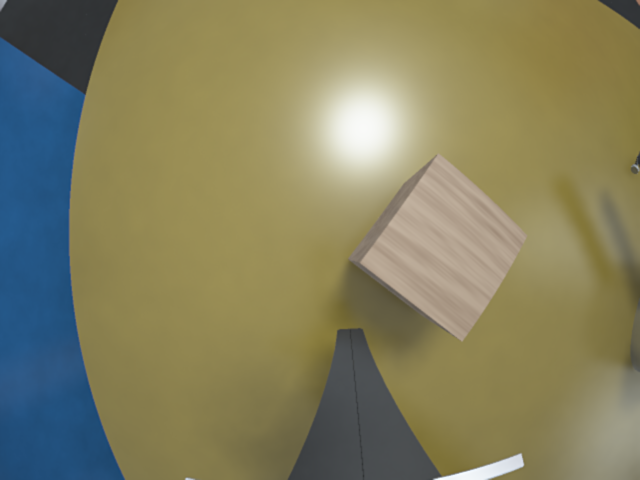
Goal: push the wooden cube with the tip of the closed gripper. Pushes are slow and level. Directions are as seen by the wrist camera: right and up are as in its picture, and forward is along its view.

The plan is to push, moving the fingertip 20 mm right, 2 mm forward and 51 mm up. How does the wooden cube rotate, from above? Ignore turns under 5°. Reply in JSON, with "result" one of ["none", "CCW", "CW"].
{"result": "CW"}
